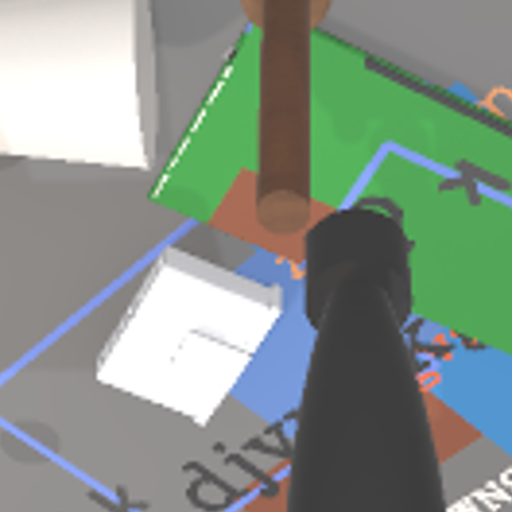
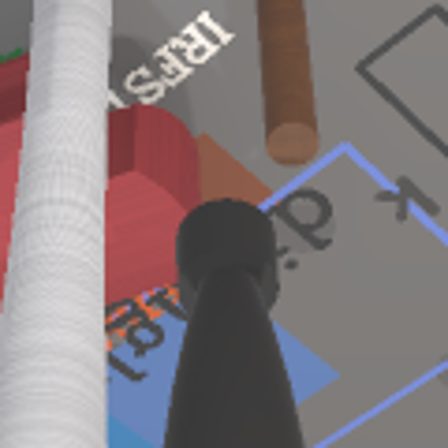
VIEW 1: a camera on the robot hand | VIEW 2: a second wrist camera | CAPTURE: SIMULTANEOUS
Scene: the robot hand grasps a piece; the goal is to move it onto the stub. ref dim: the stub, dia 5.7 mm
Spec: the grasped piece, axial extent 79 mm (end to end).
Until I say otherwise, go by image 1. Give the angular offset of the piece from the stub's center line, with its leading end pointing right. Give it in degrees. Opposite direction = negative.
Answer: 0
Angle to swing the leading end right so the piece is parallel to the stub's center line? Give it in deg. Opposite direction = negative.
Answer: 0
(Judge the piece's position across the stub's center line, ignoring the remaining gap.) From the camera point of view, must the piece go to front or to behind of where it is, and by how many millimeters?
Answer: To behind, 3.7 mm
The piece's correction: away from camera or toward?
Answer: Away from the camera.
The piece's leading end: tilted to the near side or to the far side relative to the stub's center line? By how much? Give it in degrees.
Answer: 0 degrees
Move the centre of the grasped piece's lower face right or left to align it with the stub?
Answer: Left
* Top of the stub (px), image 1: (283, 213)
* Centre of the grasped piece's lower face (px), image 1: (356, 248)
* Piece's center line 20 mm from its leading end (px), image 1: (361, 384)
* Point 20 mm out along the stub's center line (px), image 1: (281, 337)
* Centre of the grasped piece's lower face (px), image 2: (226, 236)
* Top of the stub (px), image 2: (292, 144)
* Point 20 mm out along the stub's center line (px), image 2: (302, 263)
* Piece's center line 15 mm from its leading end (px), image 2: (229, 332)
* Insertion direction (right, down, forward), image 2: [-0.01, -0.71, 0.70]
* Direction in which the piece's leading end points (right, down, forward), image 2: [-0.01, -0.71, 0.70]
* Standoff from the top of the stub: 11.0 mm
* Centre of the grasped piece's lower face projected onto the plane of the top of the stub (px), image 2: (223, 173)
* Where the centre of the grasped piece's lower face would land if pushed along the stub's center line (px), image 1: (353, 183)
